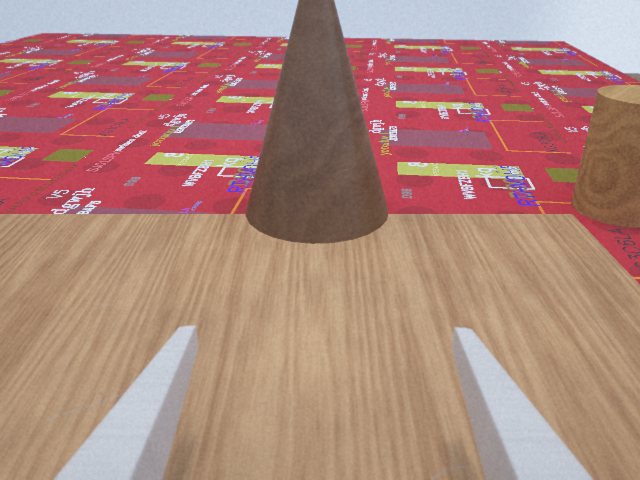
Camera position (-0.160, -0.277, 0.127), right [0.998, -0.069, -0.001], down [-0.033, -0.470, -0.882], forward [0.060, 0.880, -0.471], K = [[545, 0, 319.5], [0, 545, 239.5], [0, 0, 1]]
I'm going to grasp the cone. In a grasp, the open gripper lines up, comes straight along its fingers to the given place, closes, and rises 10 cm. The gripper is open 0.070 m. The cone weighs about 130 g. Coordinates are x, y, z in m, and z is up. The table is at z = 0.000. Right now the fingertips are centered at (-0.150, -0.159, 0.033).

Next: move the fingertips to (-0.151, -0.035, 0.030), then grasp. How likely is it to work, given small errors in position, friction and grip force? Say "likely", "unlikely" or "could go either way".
unlikely

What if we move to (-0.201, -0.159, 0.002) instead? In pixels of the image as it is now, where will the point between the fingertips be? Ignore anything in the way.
(153, 427)
